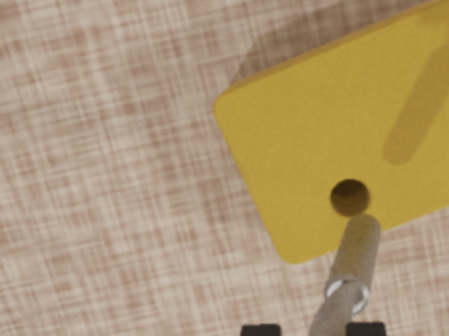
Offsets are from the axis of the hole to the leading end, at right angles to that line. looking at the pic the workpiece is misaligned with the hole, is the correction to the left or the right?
to the left
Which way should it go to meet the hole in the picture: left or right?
Left
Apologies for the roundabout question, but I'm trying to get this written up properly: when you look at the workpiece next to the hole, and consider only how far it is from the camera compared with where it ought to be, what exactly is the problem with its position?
It's too far from the camera
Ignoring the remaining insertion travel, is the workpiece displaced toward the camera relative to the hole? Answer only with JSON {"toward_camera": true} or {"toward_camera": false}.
{"toward_camera": false}
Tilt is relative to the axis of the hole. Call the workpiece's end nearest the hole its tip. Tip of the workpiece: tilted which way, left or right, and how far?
10° to the right
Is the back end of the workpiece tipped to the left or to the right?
left
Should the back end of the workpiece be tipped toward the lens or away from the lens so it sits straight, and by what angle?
Away from the lens, 3°
